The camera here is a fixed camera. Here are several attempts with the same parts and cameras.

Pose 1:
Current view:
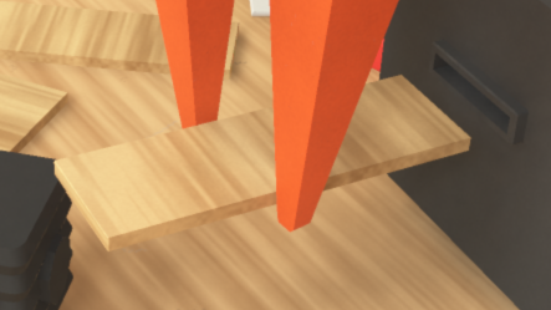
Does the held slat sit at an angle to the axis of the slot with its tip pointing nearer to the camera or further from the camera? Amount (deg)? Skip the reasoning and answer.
1° further
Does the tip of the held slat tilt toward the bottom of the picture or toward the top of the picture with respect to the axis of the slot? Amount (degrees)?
0°
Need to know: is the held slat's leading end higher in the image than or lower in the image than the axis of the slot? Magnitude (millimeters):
2 mm lower
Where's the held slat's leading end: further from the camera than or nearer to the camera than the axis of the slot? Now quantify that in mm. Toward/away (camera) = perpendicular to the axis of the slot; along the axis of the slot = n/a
5 mm further
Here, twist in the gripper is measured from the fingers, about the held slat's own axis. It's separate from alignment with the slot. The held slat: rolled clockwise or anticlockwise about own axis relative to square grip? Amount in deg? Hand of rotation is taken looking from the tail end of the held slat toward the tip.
0°
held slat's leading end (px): x=434, y=111
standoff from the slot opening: 7 mm

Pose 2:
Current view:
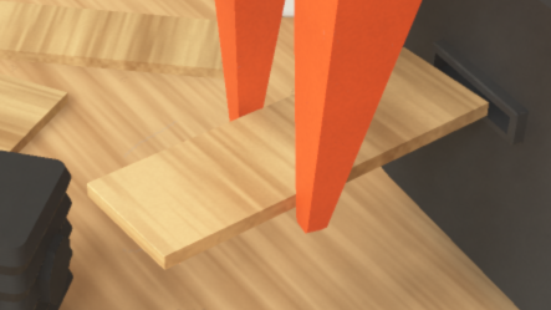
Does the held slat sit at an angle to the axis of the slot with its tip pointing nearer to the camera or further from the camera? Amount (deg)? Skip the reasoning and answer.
5° further
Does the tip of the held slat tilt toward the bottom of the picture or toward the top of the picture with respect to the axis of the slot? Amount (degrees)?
8° up
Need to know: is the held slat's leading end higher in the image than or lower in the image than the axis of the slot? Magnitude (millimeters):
4 mm higher
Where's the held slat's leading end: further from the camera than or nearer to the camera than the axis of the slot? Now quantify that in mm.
4 mm further
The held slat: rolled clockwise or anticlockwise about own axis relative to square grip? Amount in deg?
1° clockwise
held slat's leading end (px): x=445, y=80
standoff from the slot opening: 3 mm

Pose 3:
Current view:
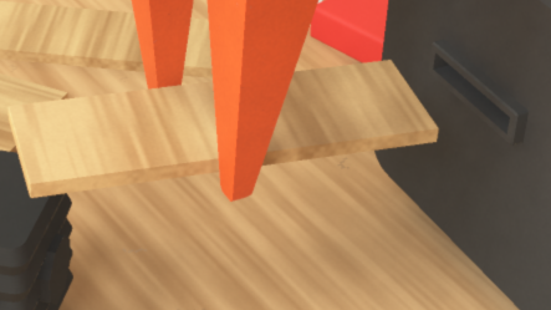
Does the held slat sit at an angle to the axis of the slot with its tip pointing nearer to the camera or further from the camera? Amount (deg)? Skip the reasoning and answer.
9° nearer
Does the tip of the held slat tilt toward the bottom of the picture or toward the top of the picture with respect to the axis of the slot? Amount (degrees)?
7° down
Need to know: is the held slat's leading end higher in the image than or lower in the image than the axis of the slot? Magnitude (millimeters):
2 mm higher
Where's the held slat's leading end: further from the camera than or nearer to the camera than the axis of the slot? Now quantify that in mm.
3 mm nearer
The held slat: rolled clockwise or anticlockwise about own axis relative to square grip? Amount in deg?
0°
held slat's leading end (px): x=413, y=99
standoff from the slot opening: 16 mm

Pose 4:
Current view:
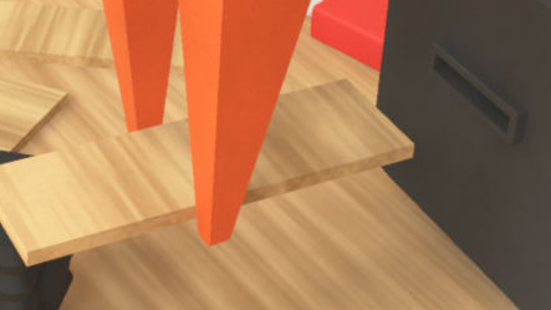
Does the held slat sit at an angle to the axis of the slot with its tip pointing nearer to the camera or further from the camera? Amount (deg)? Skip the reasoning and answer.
0°
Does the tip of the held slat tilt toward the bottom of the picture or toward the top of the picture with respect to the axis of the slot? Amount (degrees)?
0°
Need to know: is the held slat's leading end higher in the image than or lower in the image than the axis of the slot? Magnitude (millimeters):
0 mm
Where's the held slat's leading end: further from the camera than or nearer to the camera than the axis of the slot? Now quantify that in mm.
0 mm
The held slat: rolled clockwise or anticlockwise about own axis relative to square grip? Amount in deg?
0°
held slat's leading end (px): x=379, y=116
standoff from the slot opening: 23 mm
